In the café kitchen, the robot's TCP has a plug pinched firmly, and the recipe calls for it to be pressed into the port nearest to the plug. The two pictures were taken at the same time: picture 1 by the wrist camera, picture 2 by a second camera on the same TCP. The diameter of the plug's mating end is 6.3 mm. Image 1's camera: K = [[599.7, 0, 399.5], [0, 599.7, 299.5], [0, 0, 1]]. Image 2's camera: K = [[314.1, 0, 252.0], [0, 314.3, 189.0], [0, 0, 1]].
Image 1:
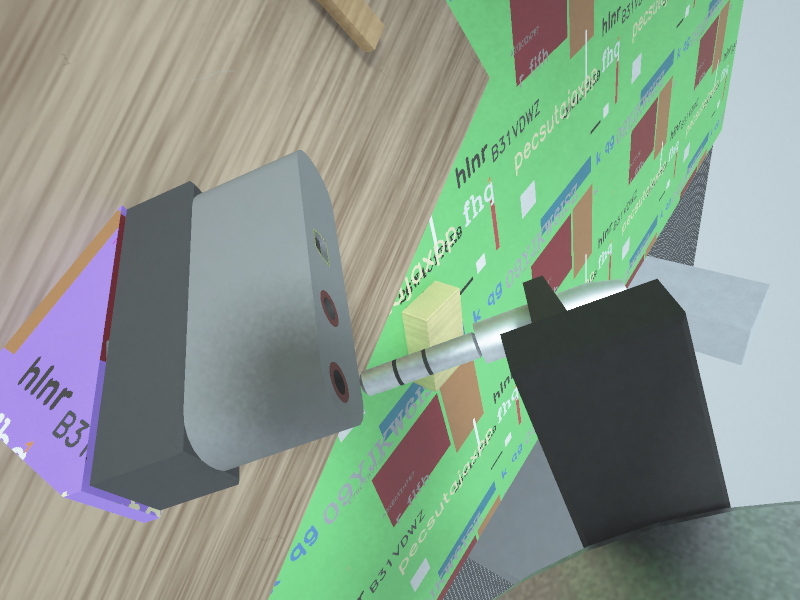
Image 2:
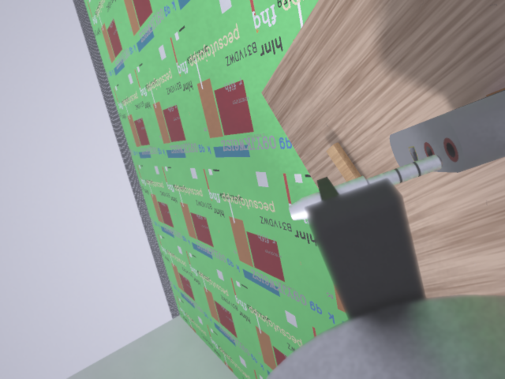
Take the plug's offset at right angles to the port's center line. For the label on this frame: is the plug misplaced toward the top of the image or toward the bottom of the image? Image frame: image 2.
Bottom

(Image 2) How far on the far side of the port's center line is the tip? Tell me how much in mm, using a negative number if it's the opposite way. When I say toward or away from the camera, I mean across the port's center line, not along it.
-4.1

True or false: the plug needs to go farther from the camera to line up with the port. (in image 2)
True

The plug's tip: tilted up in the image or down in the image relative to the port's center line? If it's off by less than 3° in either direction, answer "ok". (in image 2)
ok

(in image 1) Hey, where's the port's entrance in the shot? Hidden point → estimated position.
(339, 382)

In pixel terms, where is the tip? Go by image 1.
(363, 384)

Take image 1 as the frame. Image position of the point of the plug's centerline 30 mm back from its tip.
(480, 343)

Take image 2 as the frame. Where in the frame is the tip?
(439, 161)

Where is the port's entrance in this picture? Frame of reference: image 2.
(450, 149)

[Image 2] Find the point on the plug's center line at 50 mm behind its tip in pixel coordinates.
(321, 202)

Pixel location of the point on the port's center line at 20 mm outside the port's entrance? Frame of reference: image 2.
(402, 167)

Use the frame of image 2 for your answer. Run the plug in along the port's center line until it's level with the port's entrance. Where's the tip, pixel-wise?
(457, 154)

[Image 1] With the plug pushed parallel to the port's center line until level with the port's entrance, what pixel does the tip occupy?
(337, 393)
